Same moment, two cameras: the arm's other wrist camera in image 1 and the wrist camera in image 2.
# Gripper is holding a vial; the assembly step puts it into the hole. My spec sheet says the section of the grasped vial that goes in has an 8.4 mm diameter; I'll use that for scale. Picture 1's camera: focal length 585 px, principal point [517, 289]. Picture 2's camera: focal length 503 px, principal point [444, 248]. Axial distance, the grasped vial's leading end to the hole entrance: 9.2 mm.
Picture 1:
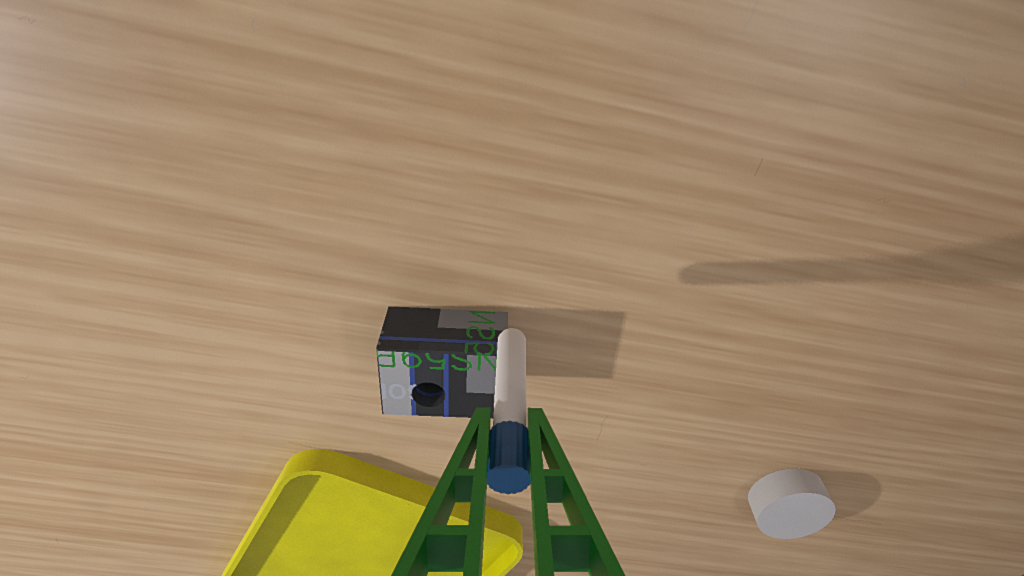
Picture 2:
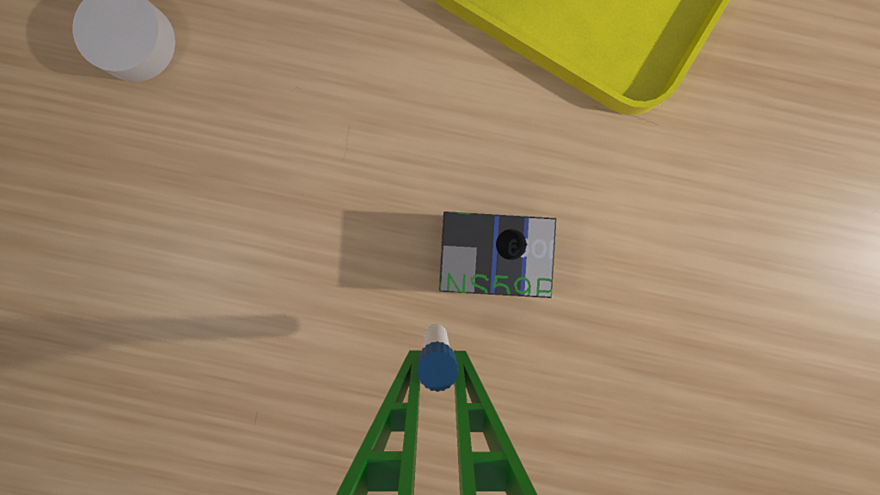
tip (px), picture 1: [511, 338]
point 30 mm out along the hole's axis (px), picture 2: [525, 244]
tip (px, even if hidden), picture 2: [435, 334]
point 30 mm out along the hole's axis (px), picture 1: [416, 465]
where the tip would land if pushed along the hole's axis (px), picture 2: [435, 330]
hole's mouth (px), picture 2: [511, 244]
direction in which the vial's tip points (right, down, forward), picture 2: [-0.03, -0.01, 1.00]
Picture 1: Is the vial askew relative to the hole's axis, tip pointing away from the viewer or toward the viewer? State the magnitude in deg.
0 degrees
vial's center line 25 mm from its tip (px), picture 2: [436, 349]
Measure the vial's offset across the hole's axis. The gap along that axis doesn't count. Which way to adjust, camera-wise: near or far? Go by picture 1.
Far.
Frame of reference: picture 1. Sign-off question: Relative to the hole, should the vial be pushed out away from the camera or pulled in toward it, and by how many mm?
Out away from the camera, 35.5 mm
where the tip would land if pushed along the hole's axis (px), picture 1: [511, 319]
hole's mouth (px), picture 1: [428, 394]
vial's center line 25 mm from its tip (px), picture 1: [510, 397]
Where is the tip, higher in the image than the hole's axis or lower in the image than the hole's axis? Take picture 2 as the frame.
lower
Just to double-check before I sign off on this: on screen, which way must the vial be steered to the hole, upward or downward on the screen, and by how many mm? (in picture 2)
Upward, 32.6 mm
